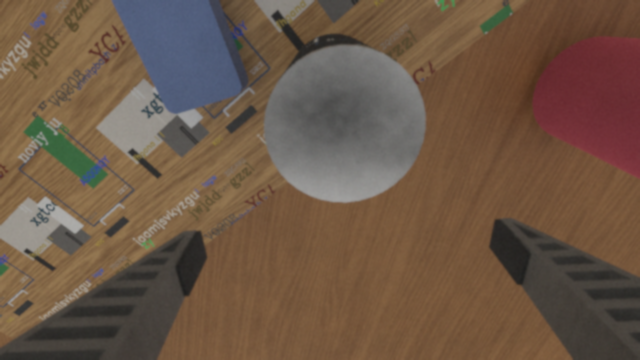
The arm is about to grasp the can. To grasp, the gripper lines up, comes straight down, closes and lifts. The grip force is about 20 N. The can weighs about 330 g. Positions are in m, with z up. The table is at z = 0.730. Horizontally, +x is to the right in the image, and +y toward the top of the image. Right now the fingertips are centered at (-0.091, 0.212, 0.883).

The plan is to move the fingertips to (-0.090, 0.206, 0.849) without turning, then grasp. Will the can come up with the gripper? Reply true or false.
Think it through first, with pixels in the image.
Open fingertips: (229, 210) and (456, 200)
Their height above the table: 0.119 m
Way in: clear.
The fingers overlap it by 0.003 m from their tips.
They meet a corner or a slope.
That's too steep for friction to hold.
Answer: false
